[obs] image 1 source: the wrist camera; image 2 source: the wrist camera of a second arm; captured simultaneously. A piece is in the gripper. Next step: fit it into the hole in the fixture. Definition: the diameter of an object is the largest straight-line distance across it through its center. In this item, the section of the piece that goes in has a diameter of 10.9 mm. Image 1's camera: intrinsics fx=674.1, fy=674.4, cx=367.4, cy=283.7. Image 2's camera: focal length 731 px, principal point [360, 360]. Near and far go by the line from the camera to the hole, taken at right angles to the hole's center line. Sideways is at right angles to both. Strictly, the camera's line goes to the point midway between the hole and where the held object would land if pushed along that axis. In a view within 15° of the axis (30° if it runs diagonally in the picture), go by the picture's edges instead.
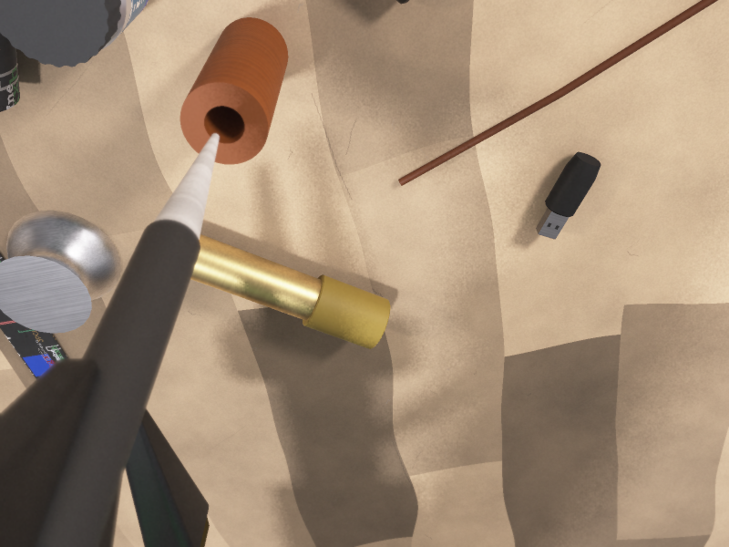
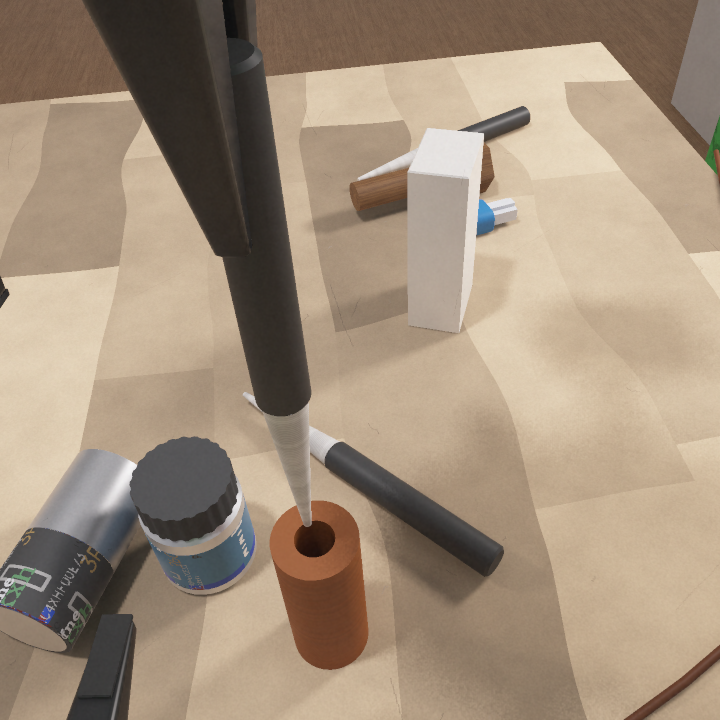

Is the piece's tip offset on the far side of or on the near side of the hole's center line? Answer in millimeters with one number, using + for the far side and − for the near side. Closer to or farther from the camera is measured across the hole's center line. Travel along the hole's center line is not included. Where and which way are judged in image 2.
0.3
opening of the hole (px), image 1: [224, 125]
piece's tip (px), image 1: [215, 137]
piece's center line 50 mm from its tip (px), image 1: [173, 237]
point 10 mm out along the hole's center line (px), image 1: [218, 140]
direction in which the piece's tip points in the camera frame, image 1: [0.00, -0.61, 0.79]
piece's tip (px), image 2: [307, 523]
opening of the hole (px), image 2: [314, 538]
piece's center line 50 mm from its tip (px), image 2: [284, 401]
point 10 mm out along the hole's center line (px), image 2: [311, 519]
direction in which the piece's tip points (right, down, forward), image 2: [0.05, 0.70, 0.72]
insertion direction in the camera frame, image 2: [0.05, 0.70, 0.72]
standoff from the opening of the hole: 7.8 mm
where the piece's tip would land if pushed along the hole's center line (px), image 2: [310, 538]
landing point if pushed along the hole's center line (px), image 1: [220, 125]
